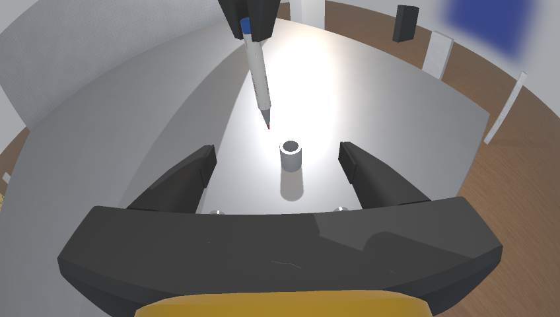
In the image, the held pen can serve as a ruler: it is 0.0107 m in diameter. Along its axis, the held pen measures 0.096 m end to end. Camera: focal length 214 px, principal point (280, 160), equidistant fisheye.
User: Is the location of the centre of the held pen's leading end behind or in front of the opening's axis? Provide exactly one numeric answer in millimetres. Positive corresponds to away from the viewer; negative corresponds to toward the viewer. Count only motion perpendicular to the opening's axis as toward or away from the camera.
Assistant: -0.5
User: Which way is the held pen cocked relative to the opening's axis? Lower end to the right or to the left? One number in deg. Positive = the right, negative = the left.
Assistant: 2.3
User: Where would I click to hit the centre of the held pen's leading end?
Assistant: (269, 129)
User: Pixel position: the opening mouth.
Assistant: (290, 146)
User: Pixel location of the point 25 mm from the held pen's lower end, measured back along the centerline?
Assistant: (264, 106)
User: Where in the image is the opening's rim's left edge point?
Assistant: (282, 146)
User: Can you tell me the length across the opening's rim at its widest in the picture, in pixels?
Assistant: 16
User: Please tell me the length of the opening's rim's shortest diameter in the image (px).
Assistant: 11
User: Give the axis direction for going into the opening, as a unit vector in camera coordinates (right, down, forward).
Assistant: [0.06, 0.64, 0.76]
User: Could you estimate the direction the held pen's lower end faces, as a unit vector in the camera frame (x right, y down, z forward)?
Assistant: [0.10, 0.64, 0.76]
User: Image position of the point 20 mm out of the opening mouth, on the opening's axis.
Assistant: (289, 130)
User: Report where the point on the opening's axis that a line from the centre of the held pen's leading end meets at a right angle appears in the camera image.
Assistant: (289, 126)
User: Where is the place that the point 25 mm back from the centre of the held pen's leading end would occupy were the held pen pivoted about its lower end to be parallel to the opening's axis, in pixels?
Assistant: (265, 105)
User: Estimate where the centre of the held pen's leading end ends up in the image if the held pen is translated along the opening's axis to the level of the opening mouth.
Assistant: (271, 148)
